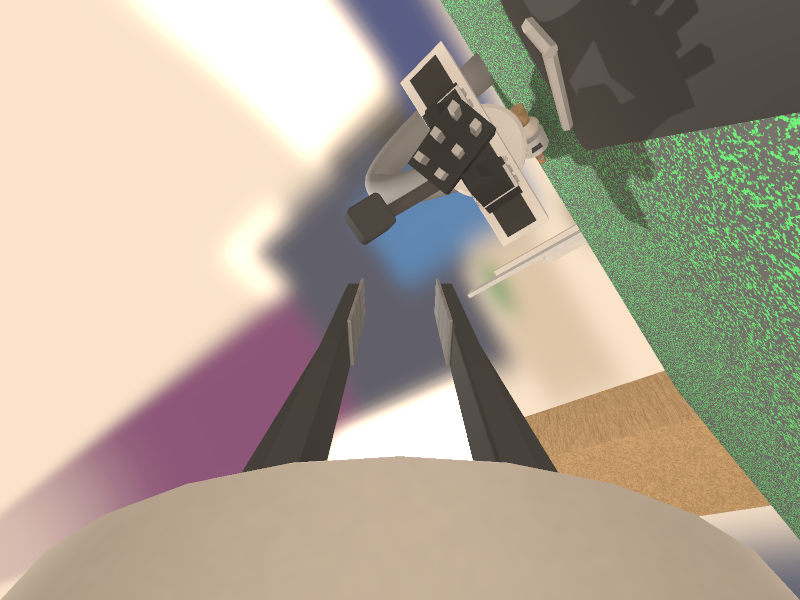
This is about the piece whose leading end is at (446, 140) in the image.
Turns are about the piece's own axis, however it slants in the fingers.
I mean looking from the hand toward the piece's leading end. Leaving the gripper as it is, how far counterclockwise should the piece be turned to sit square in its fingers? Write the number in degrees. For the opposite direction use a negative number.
17
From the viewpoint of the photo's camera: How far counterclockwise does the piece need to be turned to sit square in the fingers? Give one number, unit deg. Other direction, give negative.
-17
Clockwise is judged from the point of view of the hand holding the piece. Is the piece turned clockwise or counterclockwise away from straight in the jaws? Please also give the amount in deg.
clockwise, 17°
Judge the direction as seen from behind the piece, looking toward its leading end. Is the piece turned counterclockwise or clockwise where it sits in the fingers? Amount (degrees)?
clockwise, 17°
